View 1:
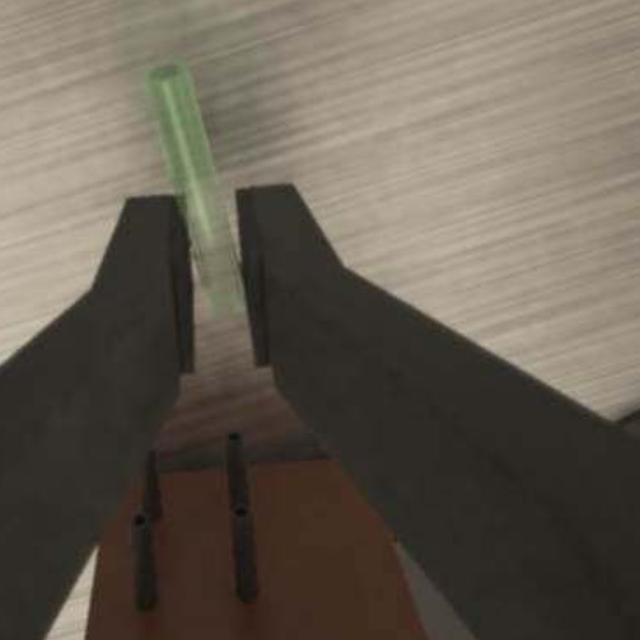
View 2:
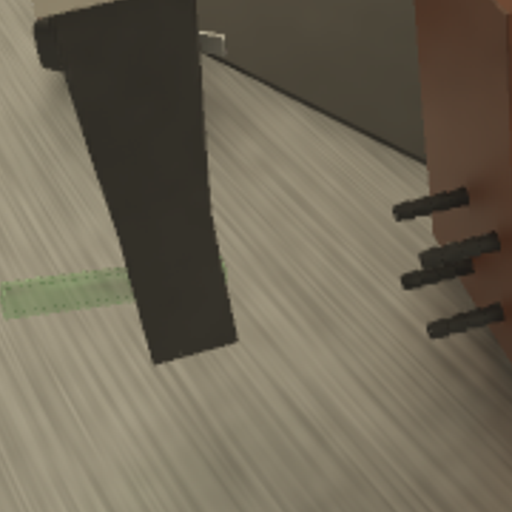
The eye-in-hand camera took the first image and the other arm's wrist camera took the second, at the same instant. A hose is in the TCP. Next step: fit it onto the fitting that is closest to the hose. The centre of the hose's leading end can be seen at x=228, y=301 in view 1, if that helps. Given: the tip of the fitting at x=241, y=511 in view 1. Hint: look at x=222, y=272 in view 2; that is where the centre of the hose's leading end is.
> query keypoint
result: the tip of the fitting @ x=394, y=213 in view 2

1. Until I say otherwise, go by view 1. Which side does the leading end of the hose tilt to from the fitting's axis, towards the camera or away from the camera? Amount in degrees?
away, 15°
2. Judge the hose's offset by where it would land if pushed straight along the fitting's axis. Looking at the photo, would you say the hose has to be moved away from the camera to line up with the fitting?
No
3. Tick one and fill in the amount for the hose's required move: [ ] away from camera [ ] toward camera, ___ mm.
Toward camera, 3.7 mm
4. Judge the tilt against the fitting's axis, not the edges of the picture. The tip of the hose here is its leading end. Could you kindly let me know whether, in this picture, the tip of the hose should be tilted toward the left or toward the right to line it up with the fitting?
The tip should be tilted toward the left.
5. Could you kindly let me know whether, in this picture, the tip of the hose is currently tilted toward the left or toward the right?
The tip is tilted toward the right.
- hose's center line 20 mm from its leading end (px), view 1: x=201, y=203
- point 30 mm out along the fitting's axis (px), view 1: x=227, y=343
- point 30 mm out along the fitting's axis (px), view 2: x=245, y=252
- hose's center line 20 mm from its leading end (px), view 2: x=122, y=285
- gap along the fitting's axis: 35.1 mm
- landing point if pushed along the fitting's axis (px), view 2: x=395, y=227
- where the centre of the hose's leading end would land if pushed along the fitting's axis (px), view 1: x=243, y=493
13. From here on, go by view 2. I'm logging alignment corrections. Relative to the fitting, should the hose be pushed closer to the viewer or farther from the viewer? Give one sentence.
It should be pushed closer to the viewer.
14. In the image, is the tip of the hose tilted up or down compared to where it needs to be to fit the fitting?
down
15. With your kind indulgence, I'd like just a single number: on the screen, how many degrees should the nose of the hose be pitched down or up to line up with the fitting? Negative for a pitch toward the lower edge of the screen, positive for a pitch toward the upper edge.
+7°
